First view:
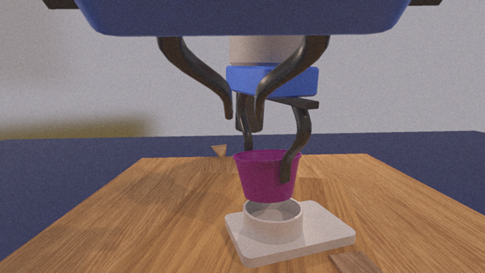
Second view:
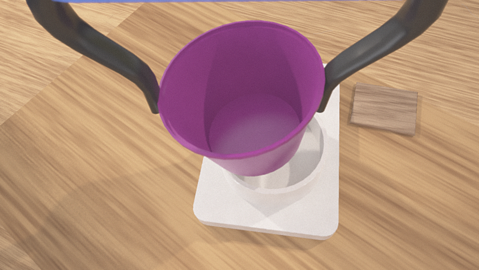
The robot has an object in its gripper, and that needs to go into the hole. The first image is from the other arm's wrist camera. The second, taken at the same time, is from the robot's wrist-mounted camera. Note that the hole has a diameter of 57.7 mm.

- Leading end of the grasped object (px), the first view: (268, 194)
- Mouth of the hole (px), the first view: (272, 206)
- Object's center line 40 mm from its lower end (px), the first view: (266, 158)
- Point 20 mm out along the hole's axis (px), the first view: (272, 188)
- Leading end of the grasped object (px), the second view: (253, 132)
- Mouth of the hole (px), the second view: (271, 140)
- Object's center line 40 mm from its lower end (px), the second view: (239, 86)
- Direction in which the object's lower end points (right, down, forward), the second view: [0.21, 0.49, 0.85]
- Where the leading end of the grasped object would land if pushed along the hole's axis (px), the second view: (254, 140)
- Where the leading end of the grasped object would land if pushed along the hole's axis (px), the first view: (268, 203)
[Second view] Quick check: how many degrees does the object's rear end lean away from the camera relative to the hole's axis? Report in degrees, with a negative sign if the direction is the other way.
1
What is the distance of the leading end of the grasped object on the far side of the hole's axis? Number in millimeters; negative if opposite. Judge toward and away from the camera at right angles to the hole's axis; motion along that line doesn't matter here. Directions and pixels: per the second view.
0.3
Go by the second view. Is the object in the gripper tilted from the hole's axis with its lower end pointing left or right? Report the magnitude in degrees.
Right, 6°
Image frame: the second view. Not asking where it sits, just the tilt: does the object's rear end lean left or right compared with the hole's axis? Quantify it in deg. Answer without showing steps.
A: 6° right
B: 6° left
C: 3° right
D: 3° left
B
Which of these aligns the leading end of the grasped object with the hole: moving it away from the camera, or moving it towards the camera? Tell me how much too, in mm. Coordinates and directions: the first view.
Towards, 8.0 mm
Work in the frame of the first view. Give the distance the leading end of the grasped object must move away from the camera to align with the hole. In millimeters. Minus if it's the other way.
-8.0
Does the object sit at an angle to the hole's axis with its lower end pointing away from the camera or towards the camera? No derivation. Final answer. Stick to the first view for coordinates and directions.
Towards
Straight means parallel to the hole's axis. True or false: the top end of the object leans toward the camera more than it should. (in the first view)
False
